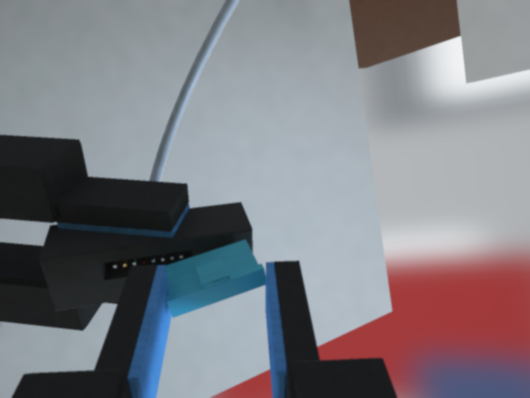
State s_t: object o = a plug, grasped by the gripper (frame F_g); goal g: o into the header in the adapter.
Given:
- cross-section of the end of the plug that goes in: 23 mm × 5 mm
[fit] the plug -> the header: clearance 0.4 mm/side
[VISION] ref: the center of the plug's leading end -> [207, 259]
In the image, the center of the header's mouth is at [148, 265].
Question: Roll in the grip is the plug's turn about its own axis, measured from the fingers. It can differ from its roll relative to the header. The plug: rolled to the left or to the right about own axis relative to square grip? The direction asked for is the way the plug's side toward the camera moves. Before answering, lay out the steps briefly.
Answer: Across its leading end, its midline runs from [165, 272] to [246, 245]
Square in the fingers, that would run from [164, 267] to [247, 251]
So it's rolled about 9° to the left
Final answer: Left
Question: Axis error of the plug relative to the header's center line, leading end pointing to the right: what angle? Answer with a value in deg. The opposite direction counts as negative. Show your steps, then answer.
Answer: Leading end at [207, 259]
10 mm back along its center line: [215, 282]
If it were straight, that would be at [212, 282]
The difference has a component of 2.8 px to the right
At about 4.0 px/mm, that's 2.8 / 4.0 = 0.7 mm
Its rear end leans asin(0.7 / 10) = 4° that way, so its leading end points to the left
Final answer: -4
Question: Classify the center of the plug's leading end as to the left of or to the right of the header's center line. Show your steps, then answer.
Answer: Leading end at [207, 259], header at [148, 265]
Gap along the axis ≈ 2.3 mm
Pushed straight in, it lands at [205, 254]
Its miss has a component of 58.0 px to the right
Scale that way ≈ 3.76 px/mm
Offset = 58.0 / 3.76 = 15.4 mm
Final answer: Right
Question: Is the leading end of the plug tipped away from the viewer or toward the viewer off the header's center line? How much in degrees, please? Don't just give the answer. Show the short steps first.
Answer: Leading end at [207, 259]
10 mm back along its center line: [215, 282]
If it were straight, that would be at [212, 282]
The difference has a component of 0.1 px away from the viewer
At about 3.08 px/mm, that's 0.1 / 3.08 = 0.0 mm
Its rear end leans asin(0.0 / 10) = 0° that way
Final answer: 0°
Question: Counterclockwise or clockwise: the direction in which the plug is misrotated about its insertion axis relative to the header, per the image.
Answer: counterclockwise
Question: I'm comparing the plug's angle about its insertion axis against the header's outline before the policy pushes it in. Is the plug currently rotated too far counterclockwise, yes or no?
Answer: Yes.
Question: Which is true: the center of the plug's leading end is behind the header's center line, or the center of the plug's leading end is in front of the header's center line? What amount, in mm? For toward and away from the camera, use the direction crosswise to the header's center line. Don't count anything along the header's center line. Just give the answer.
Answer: 0.6 mm in front
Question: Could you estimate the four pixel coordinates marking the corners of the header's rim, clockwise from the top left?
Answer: [100, 263], [192, 249], [193, 266], [104, 280]
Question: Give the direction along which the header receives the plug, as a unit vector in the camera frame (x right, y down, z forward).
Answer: [-0.26, -0.47, 0.85]
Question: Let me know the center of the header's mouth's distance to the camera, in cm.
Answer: 12.1 cm
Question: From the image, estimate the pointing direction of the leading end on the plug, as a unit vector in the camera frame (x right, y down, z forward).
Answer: [-0.32, -0.46, 0.83]
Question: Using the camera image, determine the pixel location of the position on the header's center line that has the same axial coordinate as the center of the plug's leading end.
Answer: [149, 270]
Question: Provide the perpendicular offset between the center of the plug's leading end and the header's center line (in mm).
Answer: 15.4
